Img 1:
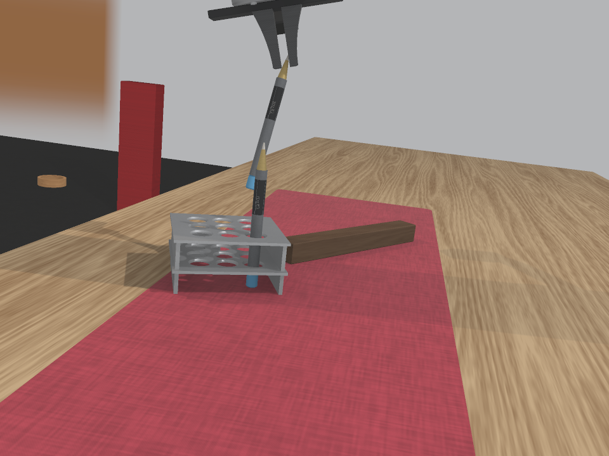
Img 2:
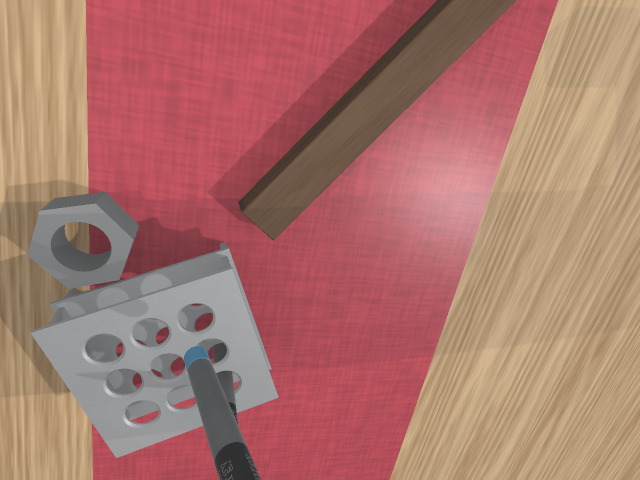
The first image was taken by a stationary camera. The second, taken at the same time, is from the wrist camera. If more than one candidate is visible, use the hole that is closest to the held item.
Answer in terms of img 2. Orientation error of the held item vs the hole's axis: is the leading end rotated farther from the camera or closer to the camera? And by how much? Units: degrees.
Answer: Farther, 10°
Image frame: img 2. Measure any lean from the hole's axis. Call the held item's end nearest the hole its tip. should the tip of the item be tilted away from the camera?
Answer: no
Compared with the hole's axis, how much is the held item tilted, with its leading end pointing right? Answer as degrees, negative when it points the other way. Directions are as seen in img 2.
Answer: -9
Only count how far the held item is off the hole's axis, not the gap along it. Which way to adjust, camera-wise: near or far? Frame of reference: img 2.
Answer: Far.
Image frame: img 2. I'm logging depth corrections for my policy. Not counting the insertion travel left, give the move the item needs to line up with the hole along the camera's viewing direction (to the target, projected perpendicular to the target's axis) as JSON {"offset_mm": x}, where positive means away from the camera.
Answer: {"offset_mm": 1}
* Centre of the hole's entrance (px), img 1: [247, 221]
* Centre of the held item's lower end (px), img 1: [250, 189]
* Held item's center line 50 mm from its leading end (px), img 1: [266, 131]
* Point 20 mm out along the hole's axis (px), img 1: [249, 198]
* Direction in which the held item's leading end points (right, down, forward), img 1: [-0.28, 0.96, 0.08]
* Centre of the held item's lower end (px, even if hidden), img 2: [195, 355]
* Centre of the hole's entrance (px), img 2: [196, 319]
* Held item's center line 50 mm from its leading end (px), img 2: [223, 434]
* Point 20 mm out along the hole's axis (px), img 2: [195, 345]
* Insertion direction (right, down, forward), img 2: [-0.26, -0.39, 0.89]
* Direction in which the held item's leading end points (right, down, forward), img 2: [-0.43, -0.21, 0.88]
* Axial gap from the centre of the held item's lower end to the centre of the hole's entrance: 28 mm
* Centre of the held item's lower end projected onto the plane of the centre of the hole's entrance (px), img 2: [195, 317]
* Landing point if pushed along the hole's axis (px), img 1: [247, 221]
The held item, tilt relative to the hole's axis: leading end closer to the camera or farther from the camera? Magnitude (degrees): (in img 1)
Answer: Closer, 9°
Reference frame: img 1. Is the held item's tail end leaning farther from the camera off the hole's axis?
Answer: Yes
